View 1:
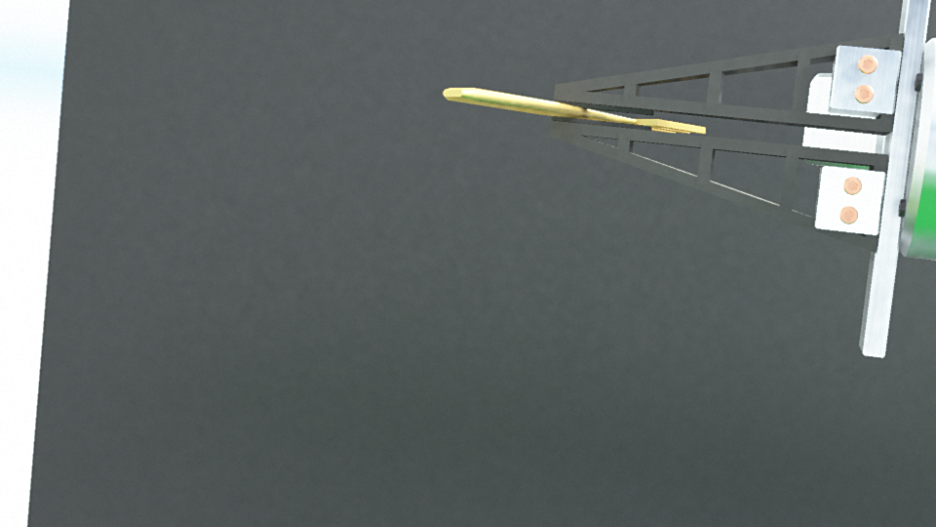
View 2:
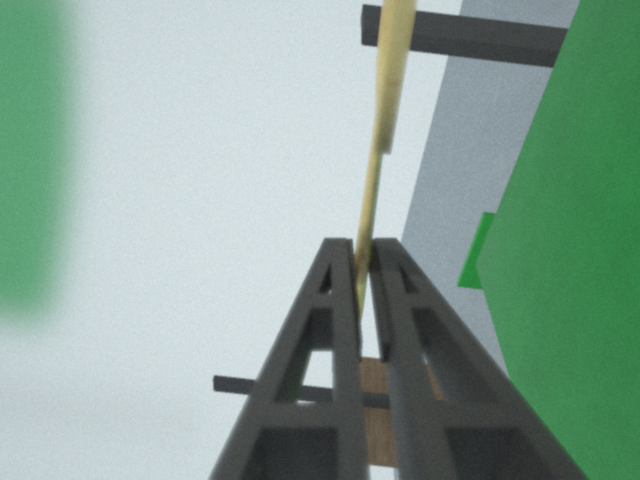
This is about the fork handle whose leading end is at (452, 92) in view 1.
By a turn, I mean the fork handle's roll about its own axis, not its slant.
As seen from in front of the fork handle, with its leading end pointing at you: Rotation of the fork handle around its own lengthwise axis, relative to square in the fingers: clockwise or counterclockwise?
Counterclockwise
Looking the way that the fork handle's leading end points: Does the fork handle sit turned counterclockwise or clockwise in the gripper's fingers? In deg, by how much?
Clockwise, 5°
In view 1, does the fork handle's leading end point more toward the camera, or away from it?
Toward
